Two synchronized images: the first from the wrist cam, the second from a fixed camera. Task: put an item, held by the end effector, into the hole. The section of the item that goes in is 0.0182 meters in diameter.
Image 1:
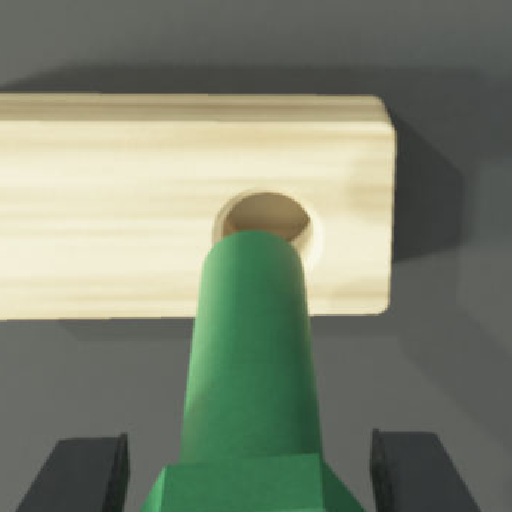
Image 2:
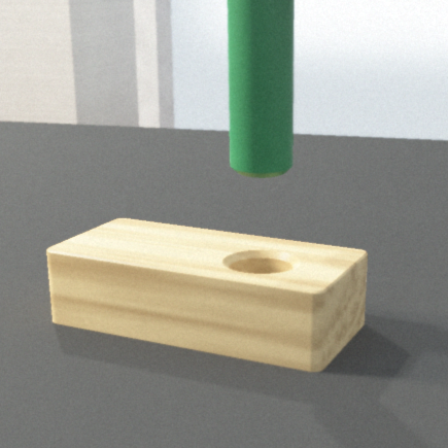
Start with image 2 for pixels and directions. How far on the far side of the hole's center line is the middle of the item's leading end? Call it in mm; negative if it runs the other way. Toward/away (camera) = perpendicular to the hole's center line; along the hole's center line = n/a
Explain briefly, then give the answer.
Image 2: tip at (261, 170), hole at (261, 261)
Image 1: tip at (253, 271), hole at (268, 239)
Let g be the gap along the axis, d the offset away from image 2's camera, and s the offset to the right in image 2
s ≈ -0.2 mm
In image 2 it looks 26.3 mm out along the axis: 0.95 g + 0.31 d = 26.3
In image 1 it looks 5.8 mm out along the axis: 0.38 g - 0.82 d - 0.42 s = 5.8
Solving: g = 26.0 mm, d = 5.1 mm
Final answer: 5.1

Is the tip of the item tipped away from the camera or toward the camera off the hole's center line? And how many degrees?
Away, 5 deg
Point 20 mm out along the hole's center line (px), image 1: (266, 280)
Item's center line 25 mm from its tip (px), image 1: (252, 351)
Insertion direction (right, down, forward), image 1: [-0.08, -0.39, 0.92]
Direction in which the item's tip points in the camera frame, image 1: [-0.10, -0.46, 0.88]
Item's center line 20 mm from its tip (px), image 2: (261, 101)
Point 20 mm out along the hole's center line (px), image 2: (261, 194)
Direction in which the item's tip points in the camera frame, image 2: [-0.01, 0.90, 0.44]
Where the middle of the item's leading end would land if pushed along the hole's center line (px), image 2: (260, 256)
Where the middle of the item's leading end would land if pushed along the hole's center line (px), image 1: (257, 218)
